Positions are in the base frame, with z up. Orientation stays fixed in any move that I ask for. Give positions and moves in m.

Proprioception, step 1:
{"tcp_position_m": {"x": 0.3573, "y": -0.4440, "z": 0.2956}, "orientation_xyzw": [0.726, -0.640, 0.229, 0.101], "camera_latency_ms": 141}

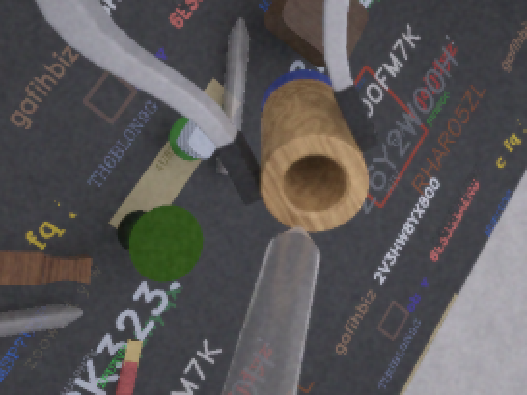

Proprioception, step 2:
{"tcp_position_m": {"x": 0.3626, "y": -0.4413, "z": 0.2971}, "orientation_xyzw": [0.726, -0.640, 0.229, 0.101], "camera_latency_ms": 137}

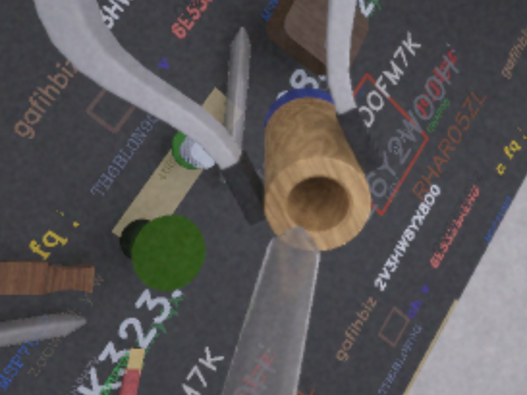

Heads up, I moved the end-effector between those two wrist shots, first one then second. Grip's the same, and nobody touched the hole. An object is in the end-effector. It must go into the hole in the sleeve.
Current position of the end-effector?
{"x": 0.3626, "y": -0.4413, "z": 0.2971}
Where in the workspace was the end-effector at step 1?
{"x": 0.3573, "y": -0.4440, "z": 0.2956}
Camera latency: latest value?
137 ms
